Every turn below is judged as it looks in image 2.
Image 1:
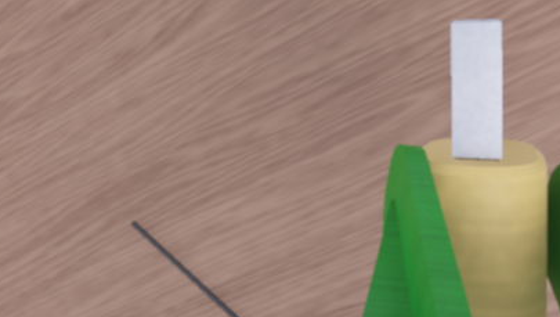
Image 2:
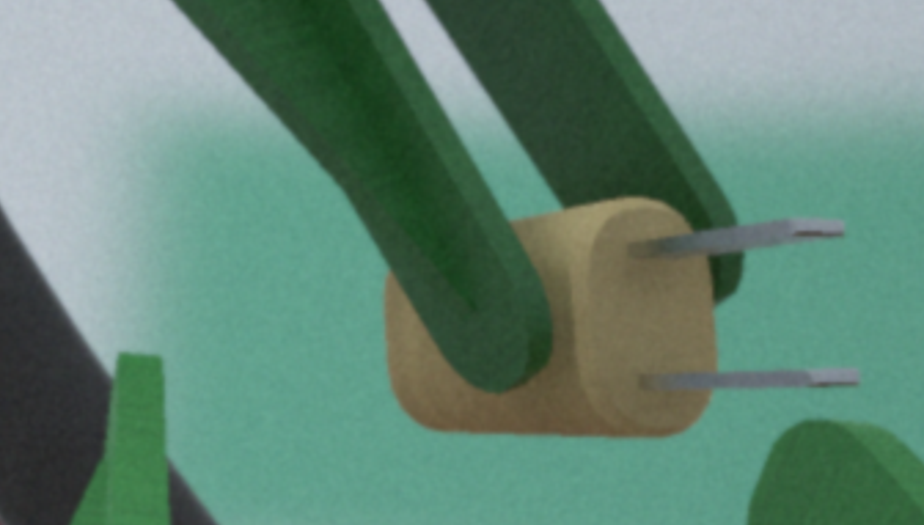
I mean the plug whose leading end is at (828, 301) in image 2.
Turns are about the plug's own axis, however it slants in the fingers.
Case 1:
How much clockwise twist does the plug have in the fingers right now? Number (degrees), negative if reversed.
17.2

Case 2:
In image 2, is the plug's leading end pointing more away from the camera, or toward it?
Toward
